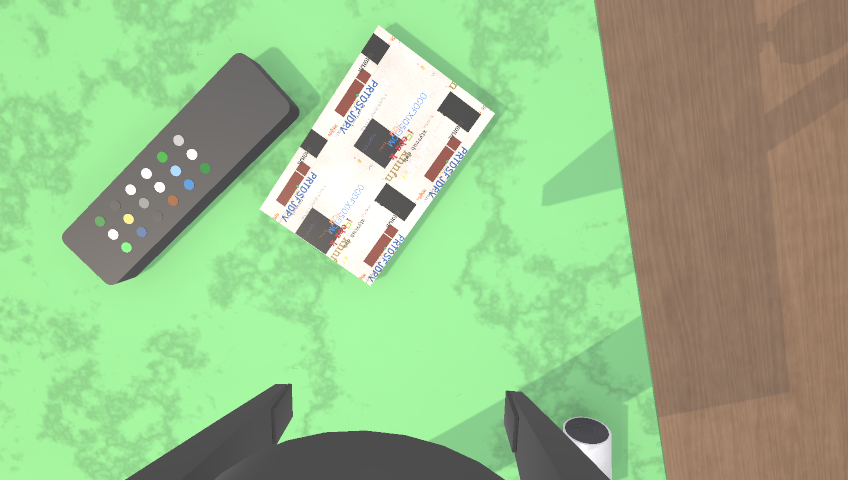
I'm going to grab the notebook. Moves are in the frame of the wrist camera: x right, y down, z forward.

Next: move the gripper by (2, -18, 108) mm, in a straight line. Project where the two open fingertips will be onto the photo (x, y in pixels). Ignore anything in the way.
(353, 301) and (472, 305)

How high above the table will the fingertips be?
43 mm

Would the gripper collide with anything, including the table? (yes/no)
no

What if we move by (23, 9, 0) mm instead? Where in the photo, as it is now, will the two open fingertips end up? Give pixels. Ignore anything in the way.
(357, 425) and (569, 432)

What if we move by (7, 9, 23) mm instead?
(328, 398) and (510, 404)

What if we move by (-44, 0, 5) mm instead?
(176, 394) and (380, 401)

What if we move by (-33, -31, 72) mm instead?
(276, 288) and (415, 292)

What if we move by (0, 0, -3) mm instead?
(289, 404) and (506, 411)

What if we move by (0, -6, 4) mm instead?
(295, 379) and (502, 386)

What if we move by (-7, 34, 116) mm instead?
(341, 378) and (456, 382)

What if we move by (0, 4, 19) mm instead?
(308, 390) and (494, 396)
